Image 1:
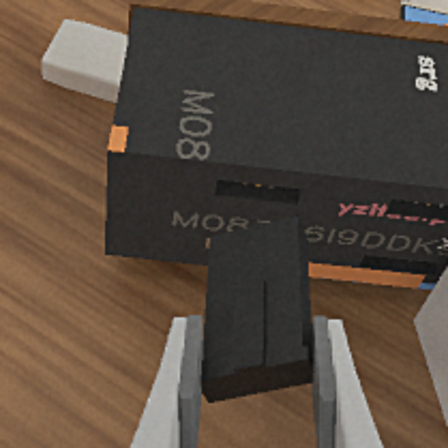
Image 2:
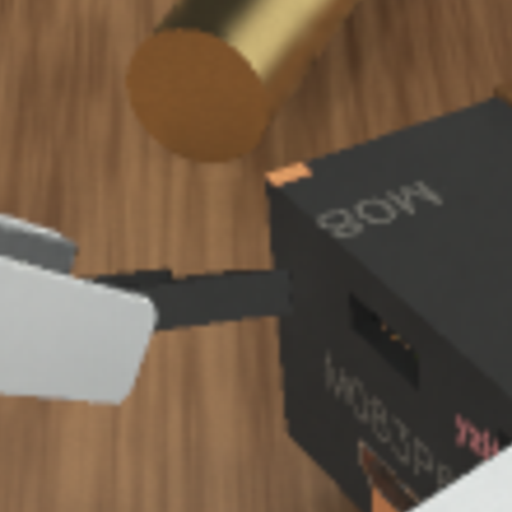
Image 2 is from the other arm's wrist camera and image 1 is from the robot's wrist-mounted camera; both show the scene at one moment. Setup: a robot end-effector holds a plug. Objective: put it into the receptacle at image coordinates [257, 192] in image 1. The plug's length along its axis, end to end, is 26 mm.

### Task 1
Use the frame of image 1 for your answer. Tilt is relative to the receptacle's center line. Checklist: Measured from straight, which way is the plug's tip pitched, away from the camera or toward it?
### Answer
The tip is pitched 13° away from the camera.
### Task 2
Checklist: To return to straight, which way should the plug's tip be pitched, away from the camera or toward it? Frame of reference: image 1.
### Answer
The tip should be pitched 13° toward the camera.
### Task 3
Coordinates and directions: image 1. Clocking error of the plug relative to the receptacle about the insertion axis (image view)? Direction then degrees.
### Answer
CCW 28 deg
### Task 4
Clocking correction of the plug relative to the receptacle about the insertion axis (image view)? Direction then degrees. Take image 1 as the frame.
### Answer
CW 28 deg
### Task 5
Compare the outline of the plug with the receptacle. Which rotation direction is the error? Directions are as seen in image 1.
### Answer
Counterclockwise
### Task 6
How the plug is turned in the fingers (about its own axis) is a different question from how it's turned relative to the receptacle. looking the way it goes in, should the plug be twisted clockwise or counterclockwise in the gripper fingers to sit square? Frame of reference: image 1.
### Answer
clockwise
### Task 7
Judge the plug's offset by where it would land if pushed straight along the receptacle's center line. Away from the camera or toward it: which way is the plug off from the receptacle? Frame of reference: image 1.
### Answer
toward
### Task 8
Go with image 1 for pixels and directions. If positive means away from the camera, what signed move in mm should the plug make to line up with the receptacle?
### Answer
+12.5 mm
